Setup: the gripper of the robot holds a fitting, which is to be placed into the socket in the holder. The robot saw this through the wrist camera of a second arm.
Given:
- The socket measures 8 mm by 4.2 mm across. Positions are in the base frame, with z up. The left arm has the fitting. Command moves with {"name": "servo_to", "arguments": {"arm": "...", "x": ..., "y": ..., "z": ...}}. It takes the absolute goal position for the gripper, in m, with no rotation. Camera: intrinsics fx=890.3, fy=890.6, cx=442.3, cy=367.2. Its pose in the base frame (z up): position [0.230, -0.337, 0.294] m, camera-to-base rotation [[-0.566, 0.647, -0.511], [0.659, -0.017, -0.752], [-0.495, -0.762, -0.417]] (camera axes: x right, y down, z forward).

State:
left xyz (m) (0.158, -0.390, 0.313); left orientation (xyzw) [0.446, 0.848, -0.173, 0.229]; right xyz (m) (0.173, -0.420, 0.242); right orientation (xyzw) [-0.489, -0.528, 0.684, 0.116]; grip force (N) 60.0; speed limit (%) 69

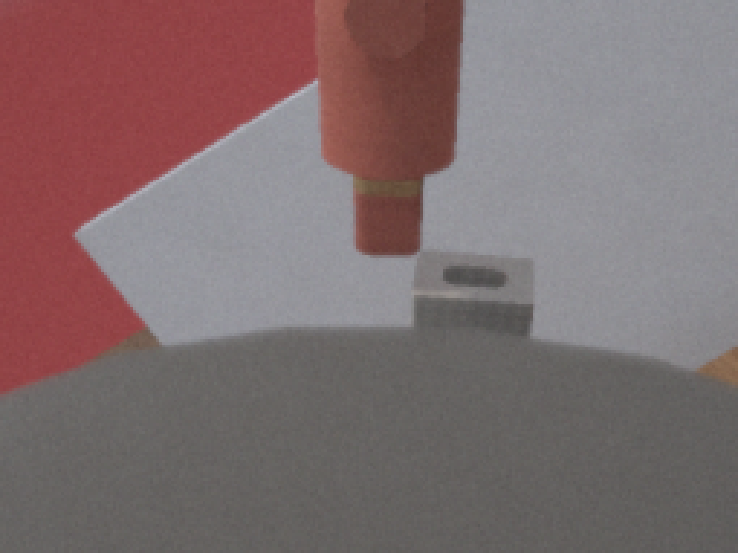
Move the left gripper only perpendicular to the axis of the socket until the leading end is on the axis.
{"name": "servo_to", "arguments": {"arm": "left", "x": 0.153, "y": -0.383, "z": 0.307}}
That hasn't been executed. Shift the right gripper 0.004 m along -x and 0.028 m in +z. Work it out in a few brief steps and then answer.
Now at (0.173, -0.420, 0.242)
Move by (-0.004, 0.000, 0.028)
x: 0.173 - 0.004 = 0.169
y: -0.420 + 0.000 = -0.420
z: 0.242 + 0.028 = 0.270
=> {"name": "servo_to", "arguments": {"arm": "right", "x": 0.169, "y": -0.420, "z": 0.270}}
